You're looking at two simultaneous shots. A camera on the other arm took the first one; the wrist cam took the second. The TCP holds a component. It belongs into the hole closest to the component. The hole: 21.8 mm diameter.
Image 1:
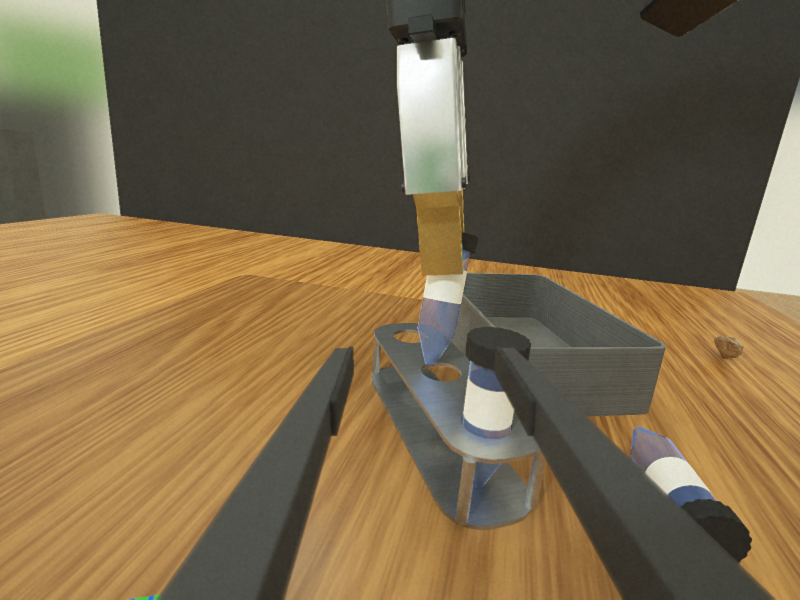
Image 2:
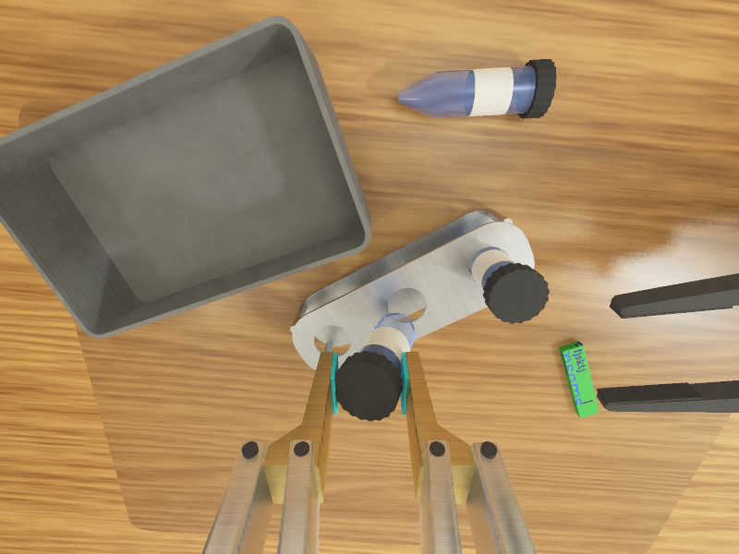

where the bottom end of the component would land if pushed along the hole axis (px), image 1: (429, 367)
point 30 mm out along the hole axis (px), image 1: (446, 318)
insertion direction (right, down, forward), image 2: [0.01, -0.38, 0.93]
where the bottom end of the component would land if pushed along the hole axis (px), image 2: (402, 316)
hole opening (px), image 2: (407, 305)
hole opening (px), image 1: (441, 371)
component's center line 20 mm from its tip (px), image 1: (436, 328)
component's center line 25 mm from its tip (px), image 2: (392, 337)
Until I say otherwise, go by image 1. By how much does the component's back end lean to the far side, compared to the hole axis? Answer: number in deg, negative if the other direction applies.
16
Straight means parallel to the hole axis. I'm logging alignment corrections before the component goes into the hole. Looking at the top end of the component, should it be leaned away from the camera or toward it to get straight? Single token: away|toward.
toward
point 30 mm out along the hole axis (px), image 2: (413, 333)
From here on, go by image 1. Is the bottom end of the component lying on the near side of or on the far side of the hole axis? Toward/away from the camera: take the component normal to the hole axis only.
far side
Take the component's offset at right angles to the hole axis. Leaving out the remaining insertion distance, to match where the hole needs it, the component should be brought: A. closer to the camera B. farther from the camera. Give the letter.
A
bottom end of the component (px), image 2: (403, 317)
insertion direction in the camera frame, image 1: [-0.07, 0.96, 0.29]
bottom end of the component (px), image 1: (429, 364)
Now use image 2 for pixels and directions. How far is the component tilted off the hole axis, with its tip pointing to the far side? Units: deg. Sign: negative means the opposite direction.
7
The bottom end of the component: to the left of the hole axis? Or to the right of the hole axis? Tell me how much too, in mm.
left, 3.6 mm
